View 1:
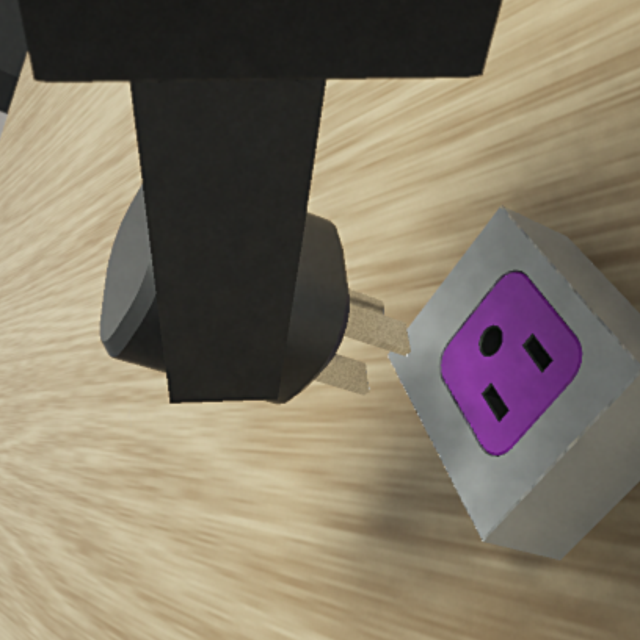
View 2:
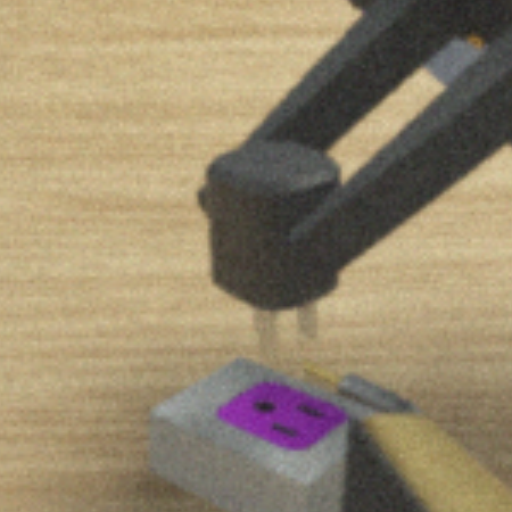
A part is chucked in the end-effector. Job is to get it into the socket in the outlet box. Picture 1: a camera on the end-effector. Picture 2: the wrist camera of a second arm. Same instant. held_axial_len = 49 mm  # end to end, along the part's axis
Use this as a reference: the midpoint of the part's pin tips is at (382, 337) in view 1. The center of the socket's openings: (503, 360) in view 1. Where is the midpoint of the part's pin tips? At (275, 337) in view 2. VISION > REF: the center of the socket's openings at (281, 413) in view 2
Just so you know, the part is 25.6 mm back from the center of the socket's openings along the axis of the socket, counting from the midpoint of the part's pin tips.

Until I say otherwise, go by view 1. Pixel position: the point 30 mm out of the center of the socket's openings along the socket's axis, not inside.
(379, 314)
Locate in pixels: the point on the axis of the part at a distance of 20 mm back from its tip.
(285, 305)
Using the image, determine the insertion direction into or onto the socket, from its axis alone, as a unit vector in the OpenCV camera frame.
[0.85, 0.31, 0.44]
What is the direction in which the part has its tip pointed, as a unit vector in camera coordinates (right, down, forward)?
[0.88, 0.30, 0.36]
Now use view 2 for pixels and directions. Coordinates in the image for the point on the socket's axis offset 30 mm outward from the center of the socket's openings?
(289, 317)
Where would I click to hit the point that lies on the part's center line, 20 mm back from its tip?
(274, 268)
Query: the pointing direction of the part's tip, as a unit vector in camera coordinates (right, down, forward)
[0.11, 0.86, 0.50]
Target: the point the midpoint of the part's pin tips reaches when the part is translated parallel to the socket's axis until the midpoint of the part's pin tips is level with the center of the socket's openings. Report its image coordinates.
(269, 419)
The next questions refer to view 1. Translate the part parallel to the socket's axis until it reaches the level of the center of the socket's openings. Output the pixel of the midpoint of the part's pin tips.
(486, 374)
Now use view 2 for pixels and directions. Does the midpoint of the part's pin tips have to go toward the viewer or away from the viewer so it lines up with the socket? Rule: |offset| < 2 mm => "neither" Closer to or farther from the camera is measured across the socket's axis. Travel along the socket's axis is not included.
away
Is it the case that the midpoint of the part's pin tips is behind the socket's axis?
no
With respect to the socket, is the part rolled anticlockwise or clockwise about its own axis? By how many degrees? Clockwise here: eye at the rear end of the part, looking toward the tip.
15 deg clockwise
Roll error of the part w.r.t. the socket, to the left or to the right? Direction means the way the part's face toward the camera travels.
left
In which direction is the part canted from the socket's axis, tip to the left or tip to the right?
right
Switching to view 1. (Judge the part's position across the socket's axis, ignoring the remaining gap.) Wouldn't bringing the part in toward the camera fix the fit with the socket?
Yes
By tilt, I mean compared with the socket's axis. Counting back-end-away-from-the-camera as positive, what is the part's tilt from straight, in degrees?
5 degrees
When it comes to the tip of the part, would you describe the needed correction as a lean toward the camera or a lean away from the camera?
Away
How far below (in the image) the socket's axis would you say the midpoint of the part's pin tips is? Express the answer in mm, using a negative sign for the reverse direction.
+4
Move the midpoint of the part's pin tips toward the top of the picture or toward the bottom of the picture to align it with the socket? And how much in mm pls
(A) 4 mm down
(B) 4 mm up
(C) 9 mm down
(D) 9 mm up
B
